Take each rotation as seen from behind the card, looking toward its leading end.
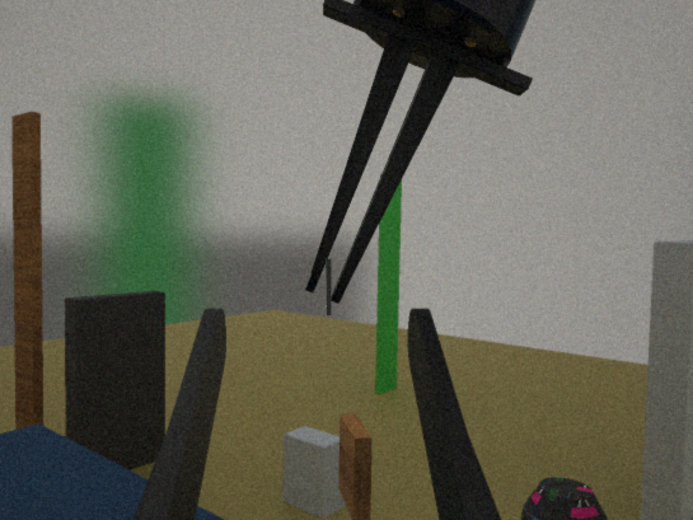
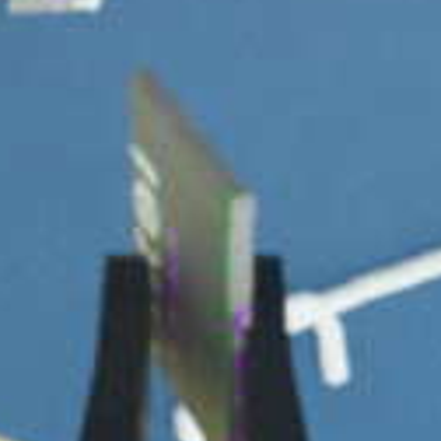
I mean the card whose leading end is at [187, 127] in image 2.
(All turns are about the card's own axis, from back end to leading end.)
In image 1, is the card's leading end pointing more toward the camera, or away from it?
Toward
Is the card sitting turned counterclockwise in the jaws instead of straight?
No
